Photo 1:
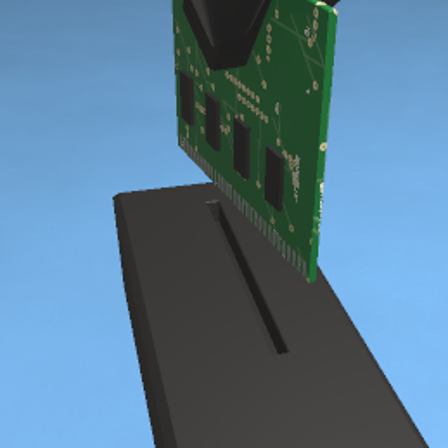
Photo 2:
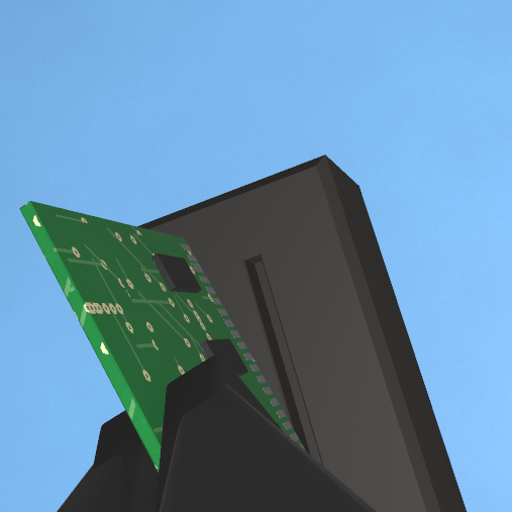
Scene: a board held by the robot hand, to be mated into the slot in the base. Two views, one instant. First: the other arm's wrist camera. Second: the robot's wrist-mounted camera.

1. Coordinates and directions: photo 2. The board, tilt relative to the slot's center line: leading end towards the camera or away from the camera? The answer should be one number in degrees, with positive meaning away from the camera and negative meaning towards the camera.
+1

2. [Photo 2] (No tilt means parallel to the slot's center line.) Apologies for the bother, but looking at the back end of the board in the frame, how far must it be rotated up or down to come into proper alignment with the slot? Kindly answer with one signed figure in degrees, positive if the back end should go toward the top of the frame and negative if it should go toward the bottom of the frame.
+4°

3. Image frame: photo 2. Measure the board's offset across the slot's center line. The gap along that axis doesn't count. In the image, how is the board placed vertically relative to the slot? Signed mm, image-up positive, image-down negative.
+4.9 mm

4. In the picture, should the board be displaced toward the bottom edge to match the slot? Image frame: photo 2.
Yes

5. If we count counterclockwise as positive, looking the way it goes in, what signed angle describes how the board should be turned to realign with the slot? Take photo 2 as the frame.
-13°

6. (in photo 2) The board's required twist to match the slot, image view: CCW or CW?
CW
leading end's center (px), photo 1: [237, 205]
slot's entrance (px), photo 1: [241, 265]
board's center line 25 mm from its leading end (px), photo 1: [238, 96]
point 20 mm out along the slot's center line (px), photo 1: [239, 183]
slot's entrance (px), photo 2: [305, 441]
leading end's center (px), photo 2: [279, 414]
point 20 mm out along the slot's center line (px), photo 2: [270, 450]
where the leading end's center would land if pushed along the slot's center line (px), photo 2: [301, 411]
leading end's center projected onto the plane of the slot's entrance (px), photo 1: [239, 254]

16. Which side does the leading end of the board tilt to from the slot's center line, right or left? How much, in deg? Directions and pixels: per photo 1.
left, 2°

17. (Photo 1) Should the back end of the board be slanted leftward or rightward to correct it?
It should be slanted leftward.
